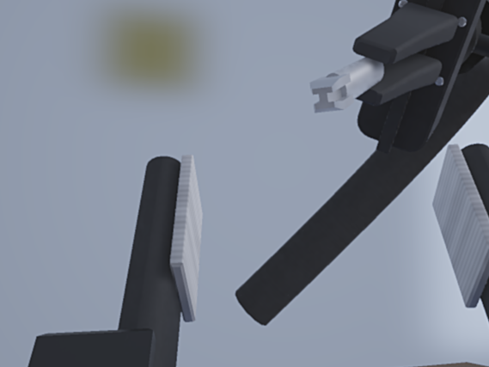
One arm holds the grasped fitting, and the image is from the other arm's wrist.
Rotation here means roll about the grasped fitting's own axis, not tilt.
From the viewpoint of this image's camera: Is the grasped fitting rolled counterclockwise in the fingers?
Yes
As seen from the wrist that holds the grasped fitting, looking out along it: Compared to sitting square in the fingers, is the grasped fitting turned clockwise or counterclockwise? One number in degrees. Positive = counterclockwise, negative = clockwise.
-26.3
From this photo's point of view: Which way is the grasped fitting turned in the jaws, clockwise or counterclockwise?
Counterclockwise
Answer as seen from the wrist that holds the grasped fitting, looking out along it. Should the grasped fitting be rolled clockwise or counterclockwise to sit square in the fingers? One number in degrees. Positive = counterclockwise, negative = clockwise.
26.3
